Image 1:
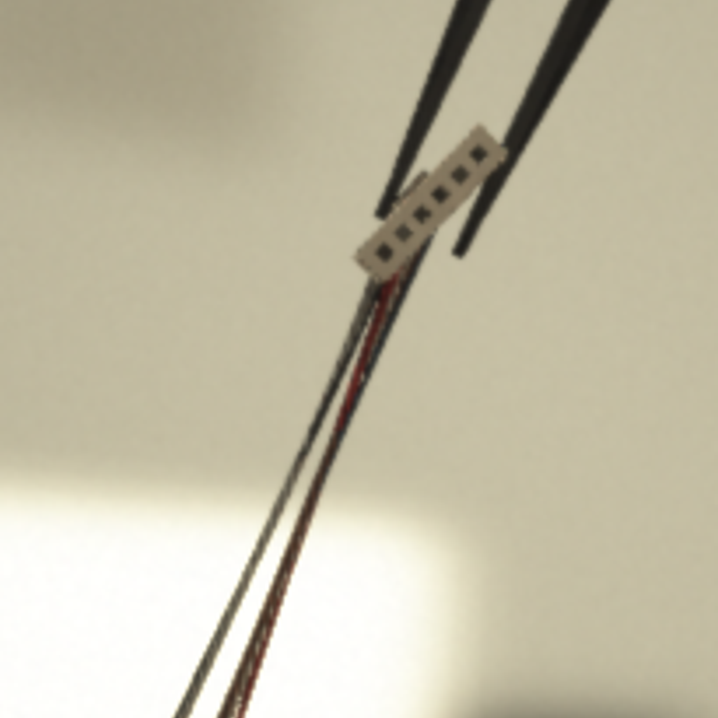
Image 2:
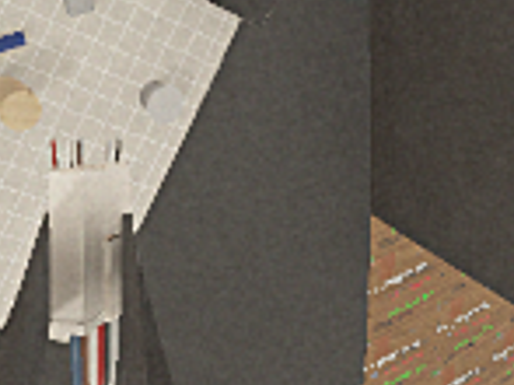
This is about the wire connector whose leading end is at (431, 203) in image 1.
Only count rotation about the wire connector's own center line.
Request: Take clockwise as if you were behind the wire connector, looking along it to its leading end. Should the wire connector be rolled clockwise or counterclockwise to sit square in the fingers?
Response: clockwise
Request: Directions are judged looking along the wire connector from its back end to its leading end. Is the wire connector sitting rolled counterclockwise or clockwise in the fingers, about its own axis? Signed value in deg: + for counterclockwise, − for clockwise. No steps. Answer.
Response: +18.5
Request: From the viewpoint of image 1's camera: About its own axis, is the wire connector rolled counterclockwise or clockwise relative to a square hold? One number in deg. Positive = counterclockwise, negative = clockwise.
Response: -18.5
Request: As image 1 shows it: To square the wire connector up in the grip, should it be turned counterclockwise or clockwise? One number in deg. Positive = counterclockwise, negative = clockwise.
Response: +18.5
